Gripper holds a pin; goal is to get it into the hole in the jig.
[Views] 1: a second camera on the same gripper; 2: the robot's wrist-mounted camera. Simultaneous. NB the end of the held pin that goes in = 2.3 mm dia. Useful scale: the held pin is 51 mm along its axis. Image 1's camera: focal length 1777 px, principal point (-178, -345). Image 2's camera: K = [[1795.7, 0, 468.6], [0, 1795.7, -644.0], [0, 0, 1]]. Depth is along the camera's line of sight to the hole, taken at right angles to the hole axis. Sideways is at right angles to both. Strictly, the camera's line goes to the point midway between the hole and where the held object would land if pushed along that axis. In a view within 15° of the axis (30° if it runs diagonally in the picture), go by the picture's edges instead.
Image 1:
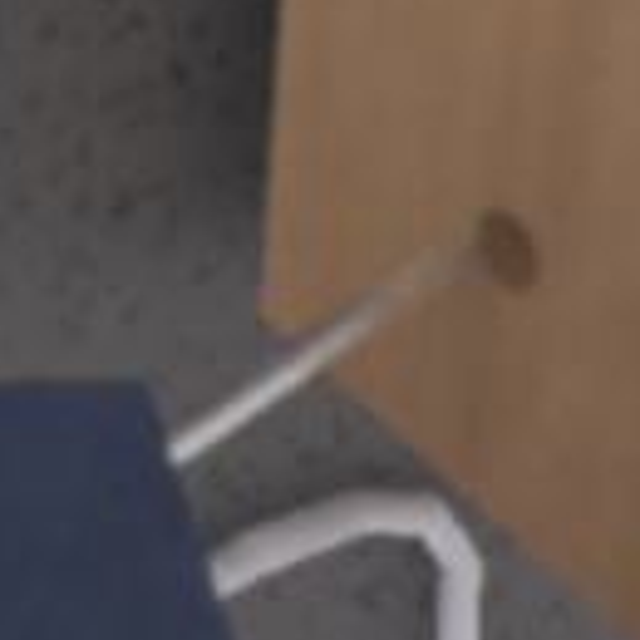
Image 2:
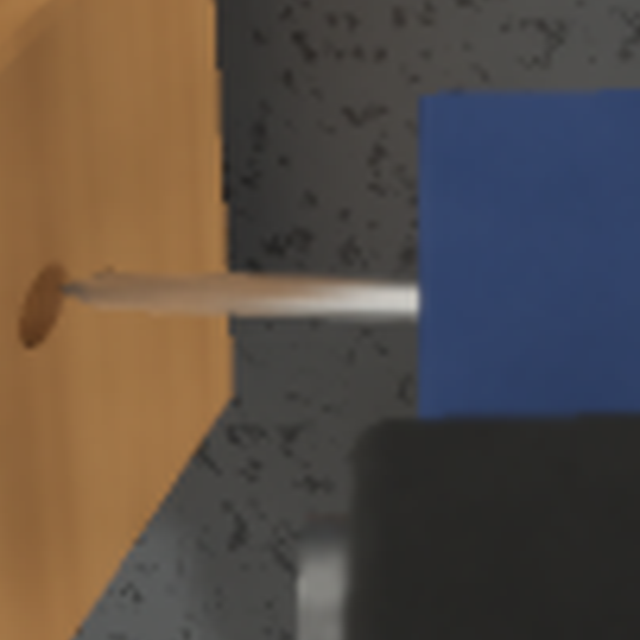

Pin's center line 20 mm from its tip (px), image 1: (238, 398)
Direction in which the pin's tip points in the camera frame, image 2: [-0.88, 0.20, 0.43]
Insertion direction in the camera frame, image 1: [0.91, -0.11, 0.41]
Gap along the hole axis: 0 mm
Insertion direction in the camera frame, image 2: [-0.93, -0.10, 0.37]
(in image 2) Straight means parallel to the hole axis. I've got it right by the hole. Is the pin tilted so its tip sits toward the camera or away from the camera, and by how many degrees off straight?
Tip away from the camera, 13°
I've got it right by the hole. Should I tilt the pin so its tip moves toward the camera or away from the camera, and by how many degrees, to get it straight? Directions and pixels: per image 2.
Tip toward the camera, 13°
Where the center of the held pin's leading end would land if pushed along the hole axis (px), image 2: (59, 288)
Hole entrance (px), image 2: (43, 304)
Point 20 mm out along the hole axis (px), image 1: (252, 335)
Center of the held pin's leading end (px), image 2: (62, 289)
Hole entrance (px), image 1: (506, 250)
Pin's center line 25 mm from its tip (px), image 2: (386, 298)
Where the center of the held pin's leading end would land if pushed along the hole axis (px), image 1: (485, 232)
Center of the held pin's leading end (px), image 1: (483, 233)
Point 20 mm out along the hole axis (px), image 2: (316, 398)
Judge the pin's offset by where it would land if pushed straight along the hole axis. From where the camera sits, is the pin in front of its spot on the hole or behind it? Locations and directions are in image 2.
behind
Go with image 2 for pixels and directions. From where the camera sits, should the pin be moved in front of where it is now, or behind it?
in front
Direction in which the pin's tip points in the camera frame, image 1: [0.86, -0.40, 0.31]
